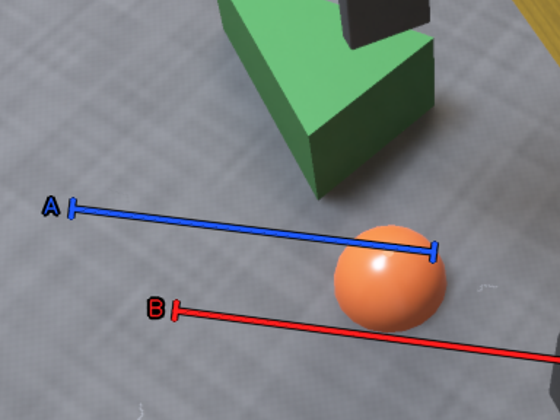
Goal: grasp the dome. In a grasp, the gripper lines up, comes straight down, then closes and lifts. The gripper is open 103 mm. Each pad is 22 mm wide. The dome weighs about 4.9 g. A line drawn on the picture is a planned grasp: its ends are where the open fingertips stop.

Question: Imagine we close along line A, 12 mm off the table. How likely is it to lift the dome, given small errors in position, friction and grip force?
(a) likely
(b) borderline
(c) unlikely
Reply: c
